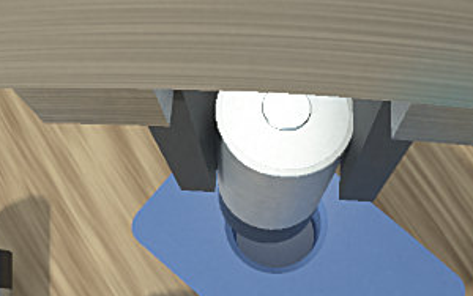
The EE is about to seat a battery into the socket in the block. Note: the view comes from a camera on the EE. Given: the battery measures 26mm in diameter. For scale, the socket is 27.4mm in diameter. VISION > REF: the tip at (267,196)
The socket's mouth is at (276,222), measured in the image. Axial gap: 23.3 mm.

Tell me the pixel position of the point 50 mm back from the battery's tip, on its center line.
(286,109)
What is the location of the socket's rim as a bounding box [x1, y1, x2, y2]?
[231, 177, 321, 267]
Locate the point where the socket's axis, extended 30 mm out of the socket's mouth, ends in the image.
(278,202)
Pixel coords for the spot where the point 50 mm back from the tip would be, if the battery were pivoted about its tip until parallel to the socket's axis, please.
(266,139)
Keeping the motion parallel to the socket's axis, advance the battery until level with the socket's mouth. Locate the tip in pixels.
(267,211)
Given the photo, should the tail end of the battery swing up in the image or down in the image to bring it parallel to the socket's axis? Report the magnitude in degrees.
down, 6 degrees
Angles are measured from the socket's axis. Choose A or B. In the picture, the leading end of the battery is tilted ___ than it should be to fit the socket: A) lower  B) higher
A
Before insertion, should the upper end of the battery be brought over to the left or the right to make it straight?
left
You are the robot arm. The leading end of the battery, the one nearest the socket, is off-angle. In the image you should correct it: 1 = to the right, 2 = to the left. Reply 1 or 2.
1
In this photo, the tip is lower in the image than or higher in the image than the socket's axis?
higher
